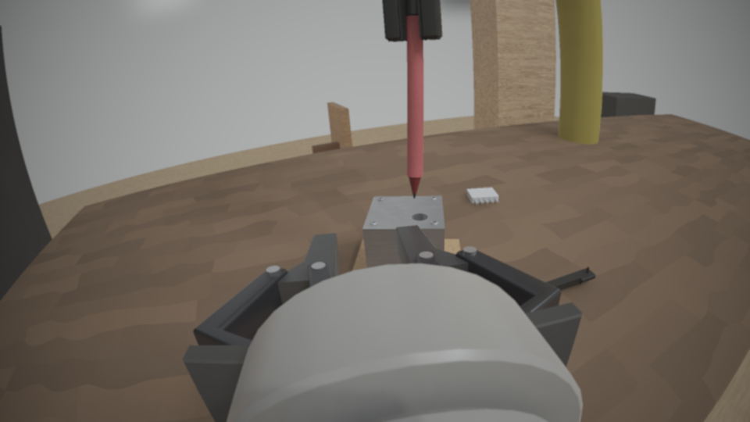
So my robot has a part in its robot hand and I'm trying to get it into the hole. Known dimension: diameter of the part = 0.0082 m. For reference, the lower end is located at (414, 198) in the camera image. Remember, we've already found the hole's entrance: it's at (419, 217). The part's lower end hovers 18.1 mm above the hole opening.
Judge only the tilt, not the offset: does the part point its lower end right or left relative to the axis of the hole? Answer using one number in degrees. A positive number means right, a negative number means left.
-2.9
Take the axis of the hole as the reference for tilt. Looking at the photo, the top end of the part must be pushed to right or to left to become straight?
left
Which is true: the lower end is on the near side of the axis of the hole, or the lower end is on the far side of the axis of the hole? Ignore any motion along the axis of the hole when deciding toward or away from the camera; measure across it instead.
Near side
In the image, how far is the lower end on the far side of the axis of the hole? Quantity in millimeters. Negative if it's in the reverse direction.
-14
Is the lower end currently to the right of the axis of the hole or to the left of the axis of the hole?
Left
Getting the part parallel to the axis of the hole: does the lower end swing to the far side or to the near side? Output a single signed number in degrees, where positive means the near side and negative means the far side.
-6.8
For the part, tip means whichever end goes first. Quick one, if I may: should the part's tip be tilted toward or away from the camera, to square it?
Away
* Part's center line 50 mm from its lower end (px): (415, 101)
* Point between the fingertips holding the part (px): (414, 40)
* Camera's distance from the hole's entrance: 20.1 cm
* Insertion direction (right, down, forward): [0.08, 0.90, 0.43]
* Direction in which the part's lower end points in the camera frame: [0.01, 0.95, 0.32]
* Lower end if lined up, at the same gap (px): (419, 188)
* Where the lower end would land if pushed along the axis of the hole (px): (415, 228)
